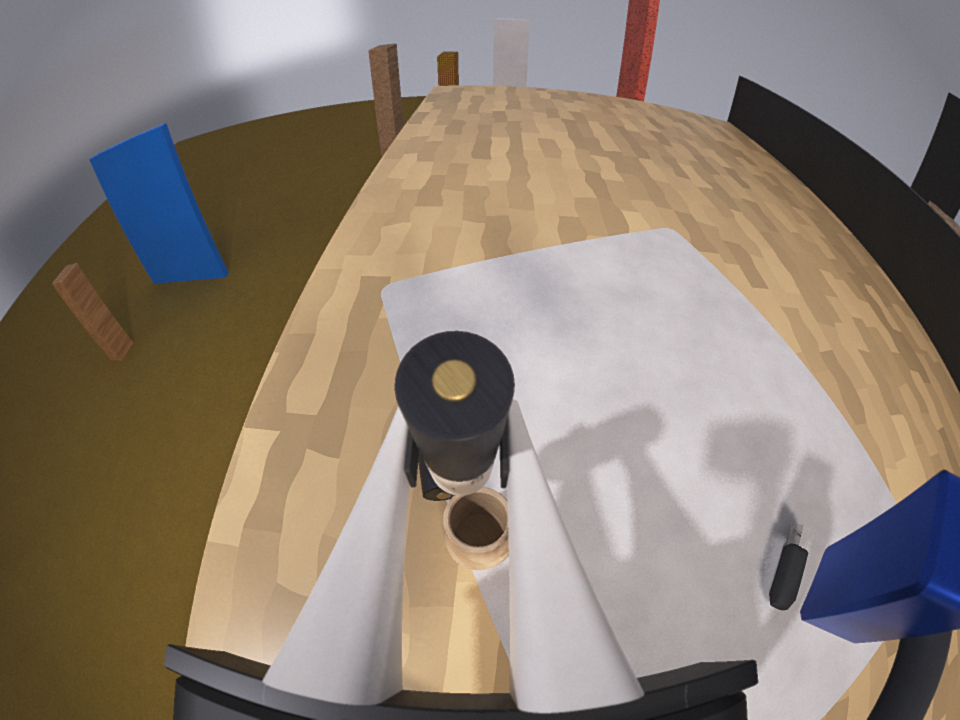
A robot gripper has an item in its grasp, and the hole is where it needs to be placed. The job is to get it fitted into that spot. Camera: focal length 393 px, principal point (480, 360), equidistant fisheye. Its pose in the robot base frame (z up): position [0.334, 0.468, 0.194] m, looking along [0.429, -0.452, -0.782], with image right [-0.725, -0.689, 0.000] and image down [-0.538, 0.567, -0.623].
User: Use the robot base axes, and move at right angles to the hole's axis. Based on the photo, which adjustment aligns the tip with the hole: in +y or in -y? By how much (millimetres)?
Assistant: +y, 3 mm

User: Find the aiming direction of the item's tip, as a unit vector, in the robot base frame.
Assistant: [0.16, -0.12, -0.98]

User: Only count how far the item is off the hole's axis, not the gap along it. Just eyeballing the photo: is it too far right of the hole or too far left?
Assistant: It's too far left.

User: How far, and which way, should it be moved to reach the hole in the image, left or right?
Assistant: 5 mm right

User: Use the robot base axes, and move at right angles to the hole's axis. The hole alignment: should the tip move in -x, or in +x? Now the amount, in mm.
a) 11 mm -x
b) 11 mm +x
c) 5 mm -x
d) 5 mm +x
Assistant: a

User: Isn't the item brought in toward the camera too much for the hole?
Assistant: No

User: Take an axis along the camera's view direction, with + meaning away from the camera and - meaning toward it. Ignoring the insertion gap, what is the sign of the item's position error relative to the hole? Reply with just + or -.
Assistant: +

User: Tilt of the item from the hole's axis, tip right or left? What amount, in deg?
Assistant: left, 0.8°

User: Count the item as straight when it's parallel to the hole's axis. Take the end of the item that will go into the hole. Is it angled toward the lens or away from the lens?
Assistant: Away from the lens

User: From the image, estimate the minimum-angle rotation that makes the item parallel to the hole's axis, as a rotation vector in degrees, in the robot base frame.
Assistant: [7, 9, 0]
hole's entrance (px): (478, 518)
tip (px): (461, 465)
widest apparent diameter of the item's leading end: 62 px
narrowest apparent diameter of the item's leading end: 59 px
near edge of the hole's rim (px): (480, 546)
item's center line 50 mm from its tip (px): (457, 418)
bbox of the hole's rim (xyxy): [449, 491, 507, 546]
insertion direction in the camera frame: [0.00, 0.62, 0.78]
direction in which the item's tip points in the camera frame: [-0.03, 0.46, 0.89]
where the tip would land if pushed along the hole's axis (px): (464, 495)
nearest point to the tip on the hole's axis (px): (478, 492)
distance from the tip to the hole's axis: 12 mm
